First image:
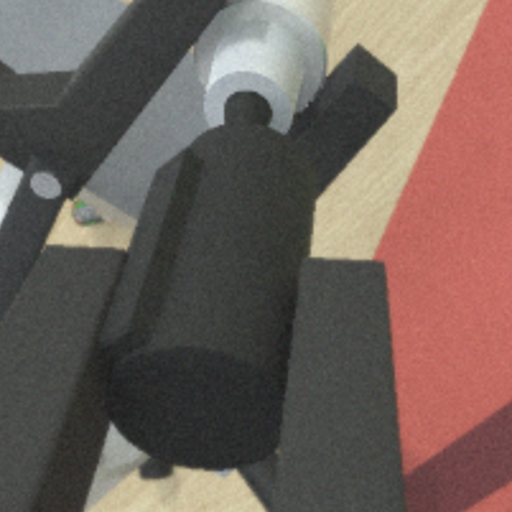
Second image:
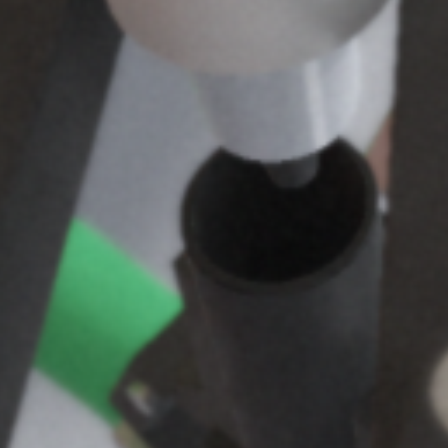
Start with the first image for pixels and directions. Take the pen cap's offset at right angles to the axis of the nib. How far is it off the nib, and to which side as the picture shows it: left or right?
2.0 mm to the right
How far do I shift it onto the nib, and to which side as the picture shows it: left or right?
2.0 mm to the left
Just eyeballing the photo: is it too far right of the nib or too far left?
It's too far right.
